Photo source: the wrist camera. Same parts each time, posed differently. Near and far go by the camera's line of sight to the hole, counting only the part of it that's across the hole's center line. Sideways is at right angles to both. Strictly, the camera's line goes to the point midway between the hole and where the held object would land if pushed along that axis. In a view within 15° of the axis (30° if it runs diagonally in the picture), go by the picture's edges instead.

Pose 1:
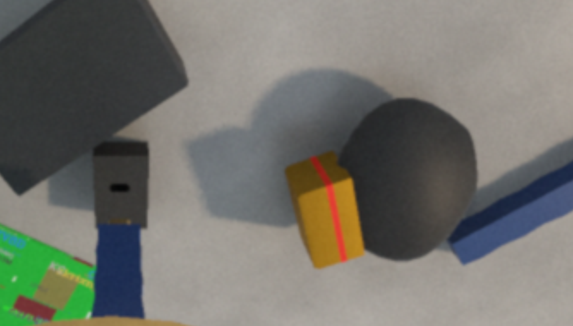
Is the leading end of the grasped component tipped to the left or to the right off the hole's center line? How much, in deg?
0°
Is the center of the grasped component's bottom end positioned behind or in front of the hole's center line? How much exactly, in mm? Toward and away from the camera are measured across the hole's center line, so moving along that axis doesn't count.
0.0 mm
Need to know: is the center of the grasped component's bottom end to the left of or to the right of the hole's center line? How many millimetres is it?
0.0 mm
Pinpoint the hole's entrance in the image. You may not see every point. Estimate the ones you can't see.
[119, 188]

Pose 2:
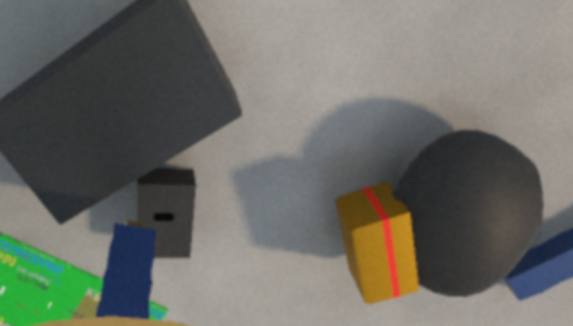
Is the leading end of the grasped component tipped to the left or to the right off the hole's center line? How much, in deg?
3° right
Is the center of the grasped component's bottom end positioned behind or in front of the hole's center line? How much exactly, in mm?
3.5 mm in front
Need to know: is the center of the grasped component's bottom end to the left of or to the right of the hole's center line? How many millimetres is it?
8.9 mm left
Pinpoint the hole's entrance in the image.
[163, 217]

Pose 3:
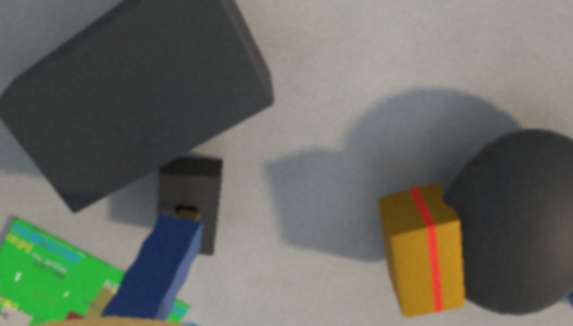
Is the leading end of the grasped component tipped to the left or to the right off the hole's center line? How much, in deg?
13° right
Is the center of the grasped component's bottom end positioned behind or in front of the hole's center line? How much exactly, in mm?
0.3 mm in front
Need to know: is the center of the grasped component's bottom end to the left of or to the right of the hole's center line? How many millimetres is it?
1.2 mm right
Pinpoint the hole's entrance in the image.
[186, 210]

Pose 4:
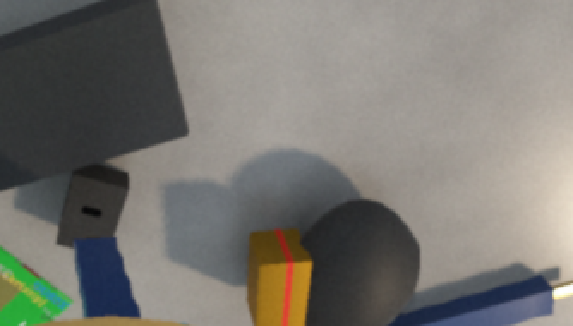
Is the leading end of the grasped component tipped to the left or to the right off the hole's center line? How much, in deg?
7° left
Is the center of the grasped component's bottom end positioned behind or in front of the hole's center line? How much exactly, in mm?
1.4 mm behind
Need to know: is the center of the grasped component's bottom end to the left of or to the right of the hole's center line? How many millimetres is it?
1.1 mm right
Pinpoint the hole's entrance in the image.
[91, 211]

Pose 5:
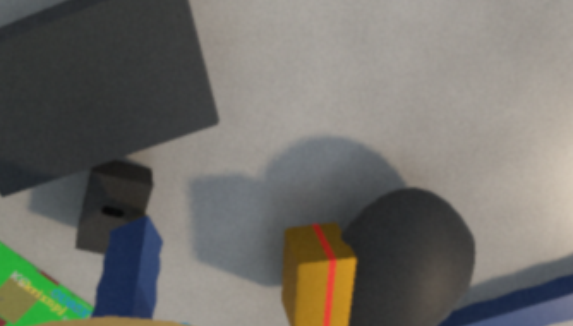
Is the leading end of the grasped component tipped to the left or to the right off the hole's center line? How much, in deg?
6° right
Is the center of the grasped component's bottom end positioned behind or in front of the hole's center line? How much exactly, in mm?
1.8 mm behind
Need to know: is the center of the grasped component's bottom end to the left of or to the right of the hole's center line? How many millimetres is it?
8.2 mm right
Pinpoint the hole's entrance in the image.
[112, 212]

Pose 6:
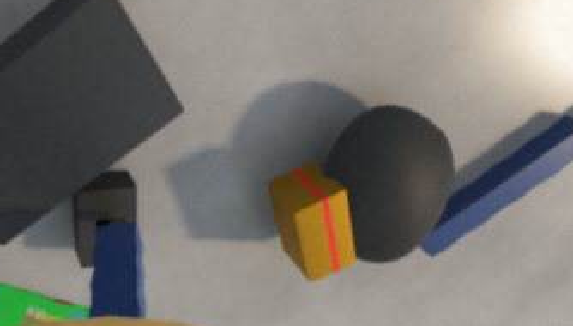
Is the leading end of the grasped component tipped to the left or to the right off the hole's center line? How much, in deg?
12° right
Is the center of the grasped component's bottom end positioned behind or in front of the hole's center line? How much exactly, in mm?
0.5 mm in front
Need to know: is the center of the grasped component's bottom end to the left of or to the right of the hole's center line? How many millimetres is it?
3.8 mm right
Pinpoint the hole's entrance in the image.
[106, 223]

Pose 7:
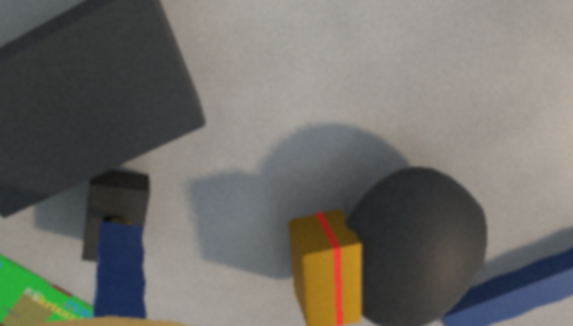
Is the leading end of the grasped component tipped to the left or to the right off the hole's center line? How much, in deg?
0°
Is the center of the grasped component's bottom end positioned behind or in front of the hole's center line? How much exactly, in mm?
0.7 mm in front
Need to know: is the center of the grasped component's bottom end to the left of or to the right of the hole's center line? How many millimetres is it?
2.1 mm right
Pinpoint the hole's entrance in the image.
[113, 221]
